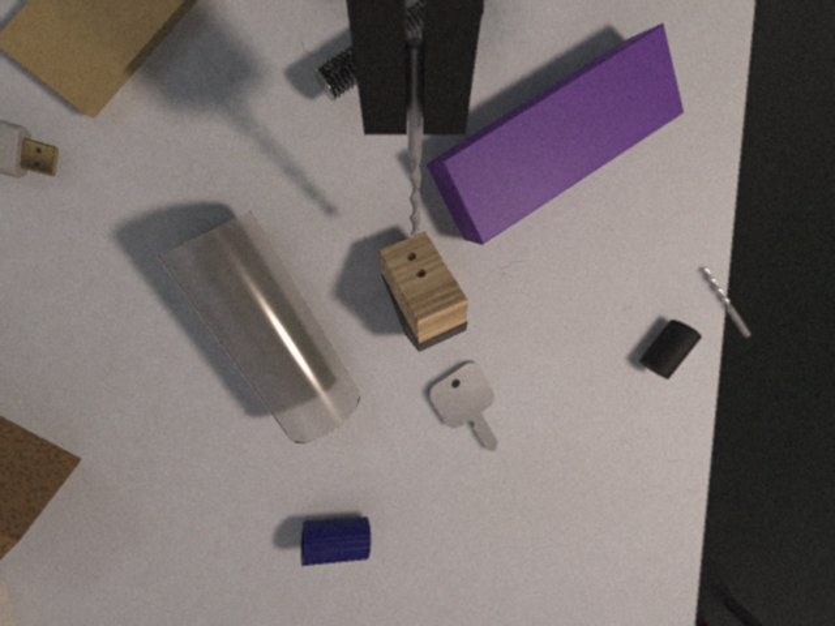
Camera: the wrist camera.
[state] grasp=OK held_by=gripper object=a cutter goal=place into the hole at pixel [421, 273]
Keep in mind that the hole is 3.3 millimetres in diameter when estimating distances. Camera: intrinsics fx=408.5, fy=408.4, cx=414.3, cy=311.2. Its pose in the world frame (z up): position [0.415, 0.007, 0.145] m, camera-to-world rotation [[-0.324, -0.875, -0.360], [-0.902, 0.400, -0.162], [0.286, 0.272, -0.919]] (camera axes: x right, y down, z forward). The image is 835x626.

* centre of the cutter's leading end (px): (414, 232)
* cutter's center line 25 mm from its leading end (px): (414, 168)
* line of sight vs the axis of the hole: 33°
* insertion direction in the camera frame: [0.04, 0.46, 0.89]
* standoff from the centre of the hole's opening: 15.7 mm
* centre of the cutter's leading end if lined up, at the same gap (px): (419, 243)
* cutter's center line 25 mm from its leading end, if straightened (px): (410, 166)
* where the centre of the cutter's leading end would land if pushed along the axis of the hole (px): (416, 262)
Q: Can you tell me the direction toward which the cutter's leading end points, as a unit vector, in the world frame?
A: [-0.70, 0.03, -0.71]
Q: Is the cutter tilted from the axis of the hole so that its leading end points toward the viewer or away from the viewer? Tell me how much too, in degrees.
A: away, 2°
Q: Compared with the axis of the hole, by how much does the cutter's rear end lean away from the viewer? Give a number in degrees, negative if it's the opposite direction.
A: -2
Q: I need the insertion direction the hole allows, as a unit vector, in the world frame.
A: [-0.73, 0.00, -0.68]
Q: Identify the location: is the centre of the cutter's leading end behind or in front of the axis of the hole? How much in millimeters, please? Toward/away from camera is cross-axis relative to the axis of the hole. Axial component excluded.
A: behind, 4.1 mm
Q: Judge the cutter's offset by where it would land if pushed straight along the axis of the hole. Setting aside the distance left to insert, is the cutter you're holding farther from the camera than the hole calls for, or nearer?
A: Farther
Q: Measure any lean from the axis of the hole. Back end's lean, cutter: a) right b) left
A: a
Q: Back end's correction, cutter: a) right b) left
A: b
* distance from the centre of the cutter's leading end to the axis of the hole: 4.3 mm
